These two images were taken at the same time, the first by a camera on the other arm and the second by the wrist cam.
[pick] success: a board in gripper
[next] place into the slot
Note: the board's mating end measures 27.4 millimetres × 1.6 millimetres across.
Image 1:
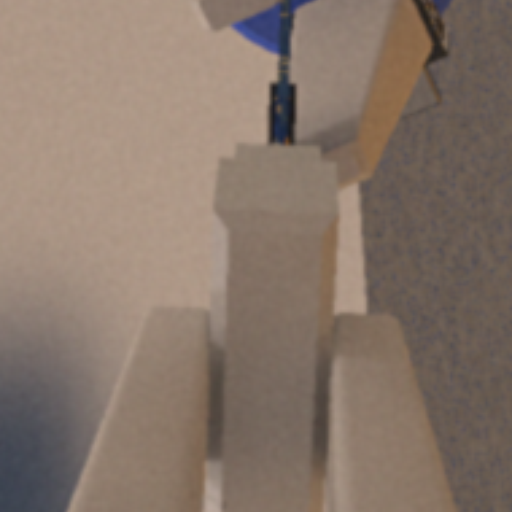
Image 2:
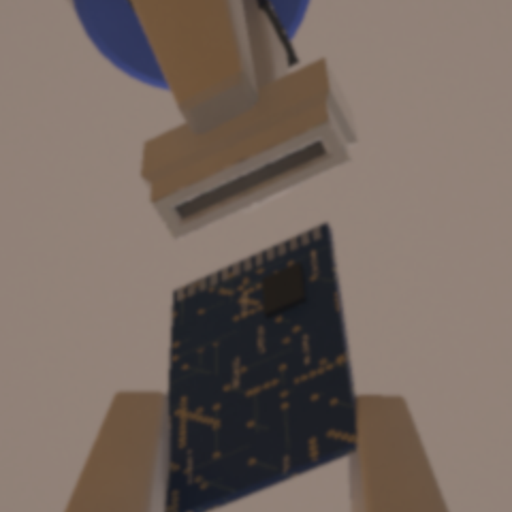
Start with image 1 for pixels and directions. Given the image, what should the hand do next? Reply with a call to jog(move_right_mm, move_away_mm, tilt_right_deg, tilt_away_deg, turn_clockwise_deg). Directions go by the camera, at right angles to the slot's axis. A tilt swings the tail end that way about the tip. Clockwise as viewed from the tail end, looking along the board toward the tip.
jog(-0.3, -0.2, 0, 0, 0)

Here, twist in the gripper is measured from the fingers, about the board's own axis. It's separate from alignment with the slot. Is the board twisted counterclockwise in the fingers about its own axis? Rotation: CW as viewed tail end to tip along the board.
Yes

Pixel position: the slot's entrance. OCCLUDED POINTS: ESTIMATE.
[273, 289]

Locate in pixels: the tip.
[279, 199]

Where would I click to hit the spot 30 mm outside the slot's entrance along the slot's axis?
[276, 188]

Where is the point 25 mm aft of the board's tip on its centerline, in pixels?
[281, 131]

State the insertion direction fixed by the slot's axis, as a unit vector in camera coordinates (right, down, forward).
[0.01, 0.39, -0.92]

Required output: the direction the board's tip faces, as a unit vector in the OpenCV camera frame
[0.01, 0.39, -0.92]

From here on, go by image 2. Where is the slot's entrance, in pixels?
[250, 182]

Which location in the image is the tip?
[251, 259]

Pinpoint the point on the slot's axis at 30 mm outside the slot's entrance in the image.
[253, 272]

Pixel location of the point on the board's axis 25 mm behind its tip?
[255, 350]

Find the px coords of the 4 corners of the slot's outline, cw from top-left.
[174, 208], [320, 141], [327, 154], [181, 221]

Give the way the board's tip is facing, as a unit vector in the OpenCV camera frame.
[-0.05, -0.54, 0.84]

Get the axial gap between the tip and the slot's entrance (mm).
26.7

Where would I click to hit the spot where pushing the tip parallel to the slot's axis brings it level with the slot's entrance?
[248, 181]

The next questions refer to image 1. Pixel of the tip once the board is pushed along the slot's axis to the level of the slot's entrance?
[276, 290]
